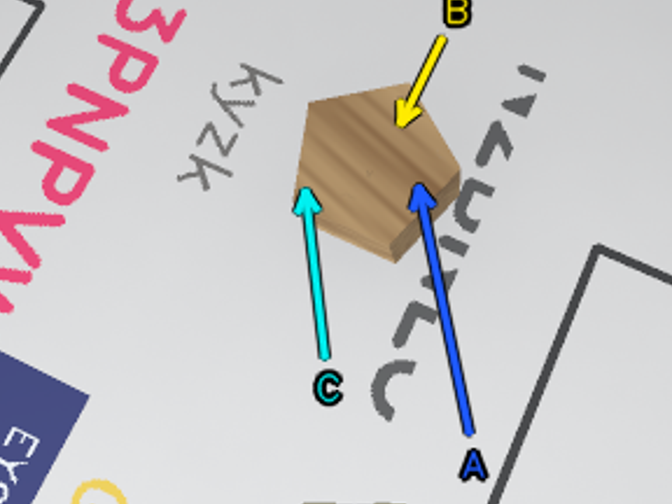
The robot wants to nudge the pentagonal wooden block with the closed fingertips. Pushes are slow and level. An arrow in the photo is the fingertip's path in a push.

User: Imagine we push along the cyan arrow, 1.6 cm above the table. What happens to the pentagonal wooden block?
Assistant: It slides, and turns clockwise by about 30° (seen from above).
